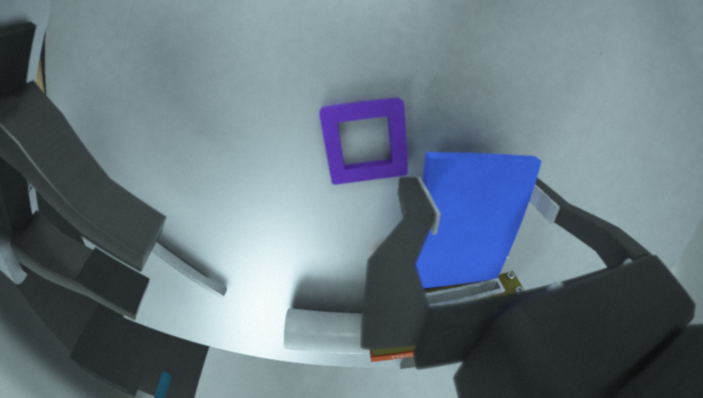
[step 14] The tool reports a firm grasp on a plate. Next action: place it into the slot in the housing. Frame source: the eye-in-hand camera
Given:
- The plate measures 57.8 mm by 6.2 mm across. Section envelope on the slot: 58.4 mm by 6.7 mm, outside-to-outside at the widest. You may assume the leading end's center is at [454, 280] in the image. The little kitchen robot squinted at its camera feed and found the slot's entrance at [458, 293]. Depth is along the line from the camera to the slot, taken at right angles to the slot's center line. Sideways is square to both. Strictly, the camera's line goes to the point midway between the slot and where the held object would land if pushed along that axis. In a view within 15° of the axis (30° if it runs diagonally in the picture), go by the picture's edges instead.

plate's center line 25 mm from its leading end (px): [465, 249]
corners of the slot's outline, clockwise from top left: [411, 298], [496, 280], [500, 288], [413, 306]
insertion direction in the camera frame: [0.12, 0.85, 0.50]
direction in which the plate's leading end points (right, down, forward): [0.01, 0.85, 0.52]
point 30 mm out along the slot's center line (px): [465, 259]

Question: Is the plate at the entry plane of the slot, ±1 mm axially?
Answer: no
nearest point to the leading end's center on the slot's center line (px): [461, 280]
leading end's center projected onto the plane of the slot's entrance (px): [451, 294]

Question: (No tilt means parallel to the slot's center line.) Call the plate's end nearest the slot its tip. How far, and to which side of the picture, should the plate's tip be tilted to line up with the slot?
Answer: 6° to the right
